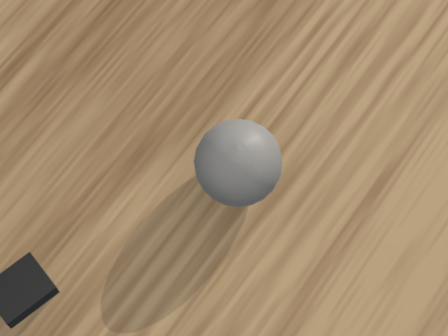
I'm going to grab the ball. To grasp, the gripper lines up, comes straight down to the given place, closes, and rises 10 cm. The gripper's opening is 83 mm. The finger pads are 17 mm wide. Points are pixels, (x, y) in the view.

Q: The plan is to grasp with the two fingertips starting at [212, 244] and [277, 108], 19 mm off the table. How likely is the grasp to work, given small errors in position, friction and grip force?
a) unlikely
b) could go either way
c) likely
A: c
